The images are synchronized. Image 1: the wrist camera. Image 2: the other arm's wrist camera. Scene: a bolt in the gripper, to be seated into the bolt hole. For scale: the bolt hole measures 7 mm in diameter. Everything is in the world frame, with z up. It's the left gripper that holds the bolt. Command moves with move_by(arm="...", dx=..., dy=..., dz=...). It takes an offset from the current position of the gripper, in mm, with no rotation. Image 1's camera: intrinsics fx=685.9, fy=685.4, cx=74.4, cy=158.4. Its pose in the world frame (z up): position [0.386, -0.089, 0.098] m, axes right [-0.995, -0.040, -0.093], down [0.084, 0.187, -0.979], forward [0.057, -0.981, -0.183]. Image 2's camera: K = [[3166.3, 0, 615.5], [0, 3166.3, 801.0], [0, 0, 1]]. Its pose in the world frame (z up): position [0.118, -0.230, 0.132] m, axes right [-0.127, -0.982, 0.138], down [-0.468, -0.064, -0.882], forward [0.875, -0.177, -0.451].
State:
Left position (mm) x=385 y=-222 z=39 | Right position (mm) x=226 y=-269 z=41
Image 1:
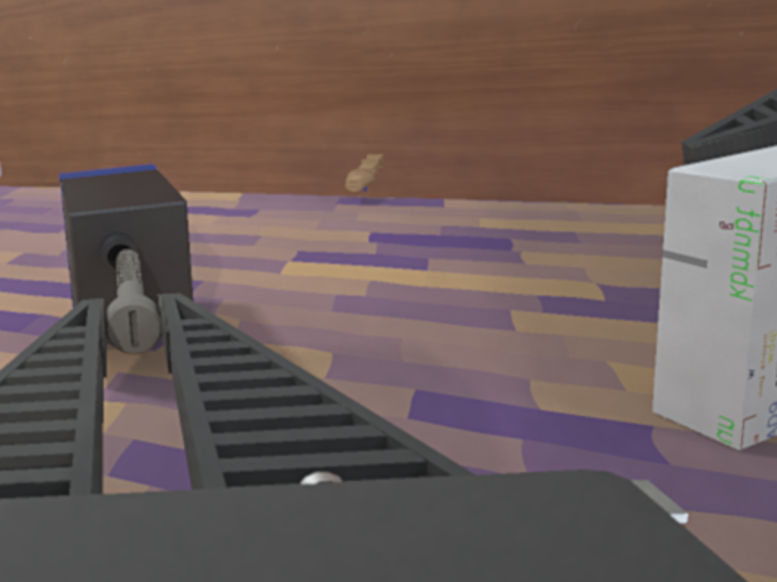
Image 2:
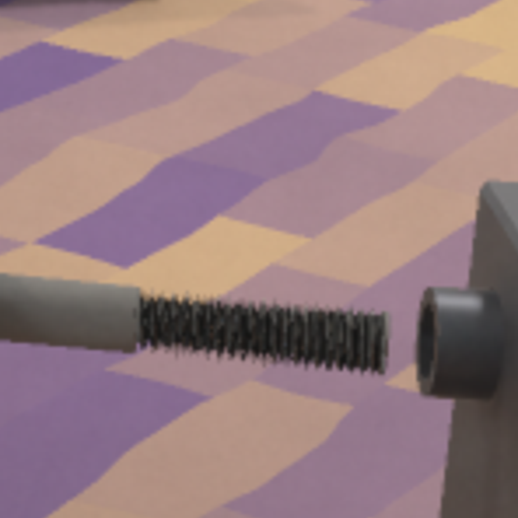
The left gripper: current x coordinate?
385
